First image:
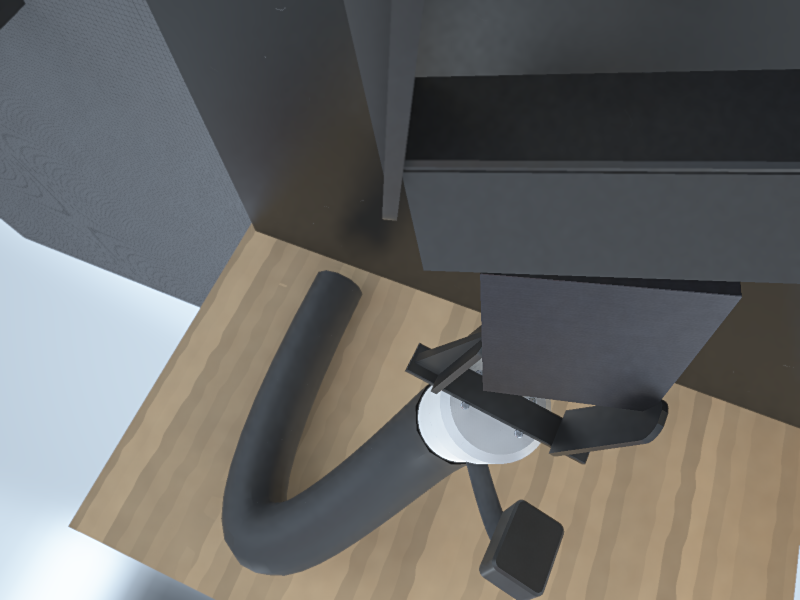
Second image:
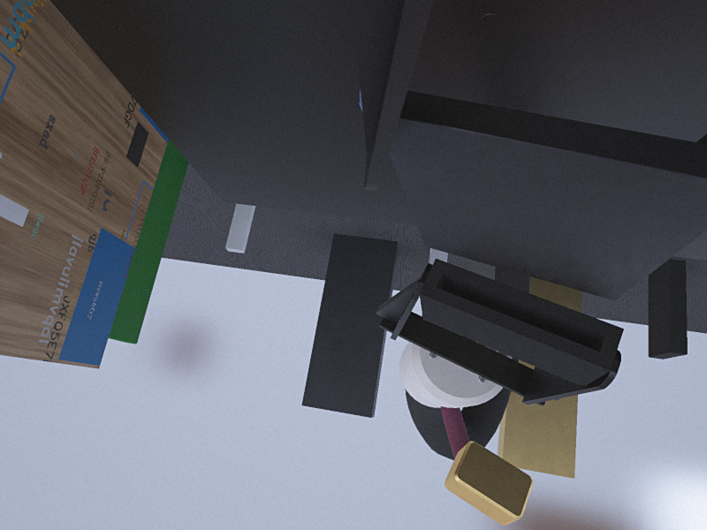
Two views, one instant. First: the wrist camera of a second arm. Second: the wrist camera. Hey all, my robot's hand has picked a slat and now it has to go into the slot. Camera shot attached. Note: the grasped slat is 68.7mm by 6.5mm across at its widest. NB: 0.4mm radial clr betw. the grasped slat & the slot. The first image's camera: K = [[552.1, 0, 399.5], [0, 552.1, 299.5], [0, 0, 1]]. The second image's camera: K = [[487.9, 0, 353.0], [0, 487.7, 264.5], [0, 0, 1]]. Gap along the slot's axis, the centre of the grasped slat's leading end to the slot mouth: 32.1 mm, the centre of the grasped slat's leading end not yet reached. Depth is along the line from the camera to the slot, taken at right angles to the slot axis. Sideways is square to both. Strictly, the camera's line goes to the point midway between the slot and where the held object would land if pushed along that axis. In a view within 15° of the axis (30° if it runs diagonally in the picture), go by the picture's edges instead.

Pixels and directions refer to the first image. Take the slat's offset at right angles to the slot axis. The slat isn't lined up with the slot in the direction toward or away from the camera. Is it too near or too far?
Too far

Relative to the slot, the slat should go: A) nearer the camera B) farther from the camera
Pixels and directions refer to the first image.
A
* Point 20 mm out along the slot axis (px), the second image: [523, 294]

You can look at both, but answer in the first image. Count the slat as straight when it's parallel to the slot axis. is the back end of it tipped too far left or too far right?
right
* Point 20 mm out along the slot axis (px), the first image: [590, 275]
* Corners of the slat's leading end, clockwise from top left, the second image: [430, 231], [619, 283], [614, 300], [425, 246]
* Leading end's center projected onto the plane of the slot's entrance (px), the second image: [506, 292]

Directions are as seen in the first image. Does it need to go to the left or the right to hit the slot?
left

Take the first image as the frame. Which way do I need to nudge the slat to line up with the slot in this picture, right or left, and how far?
Left, 3 mm
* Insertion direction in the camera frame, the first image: [-0.13, -0.36, -0.92]
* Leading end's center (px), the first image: [605, 274]

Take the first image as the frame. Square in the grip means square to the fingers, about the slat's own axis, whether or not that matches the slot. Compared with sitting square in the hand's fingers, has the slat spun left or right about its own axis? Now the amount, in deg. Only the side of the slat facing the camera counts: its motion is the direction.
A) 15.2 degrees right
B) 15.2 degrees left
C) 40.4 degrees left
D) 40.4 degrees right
A

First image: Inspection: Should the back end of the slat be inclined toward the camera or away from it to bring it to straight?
The back end should be inclined 7.2° away from the camera.
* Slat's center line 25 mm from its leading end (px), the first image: [590, 317]

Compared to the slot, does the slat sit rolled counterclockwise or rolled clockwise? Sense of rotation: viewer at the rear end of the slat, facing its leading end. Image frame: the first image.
Counterclockwise

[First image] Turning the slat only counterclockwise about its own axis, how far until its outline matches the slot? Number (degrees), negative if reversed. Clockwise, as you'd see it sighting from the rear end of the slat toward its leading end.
-4.0
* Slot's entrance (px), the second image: [516, 310]
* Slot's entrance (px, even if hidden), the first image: [606, 239]
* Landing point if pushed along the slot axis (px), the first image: [635, 216]
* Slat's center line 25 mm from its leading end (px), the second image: [521, 243]
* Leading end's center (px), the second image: [516, 263]
